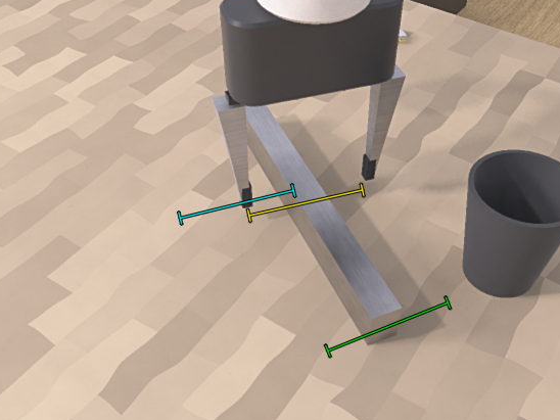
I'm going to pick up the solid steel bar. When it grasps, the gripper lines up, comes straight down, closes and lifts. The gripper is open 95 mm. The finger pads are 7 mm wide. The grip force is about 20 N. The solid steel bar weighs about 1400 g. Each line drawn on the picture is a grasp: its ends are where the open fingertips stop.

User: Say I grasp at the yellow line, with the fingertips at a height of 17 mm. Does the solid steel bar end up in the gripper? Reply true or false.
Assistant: true
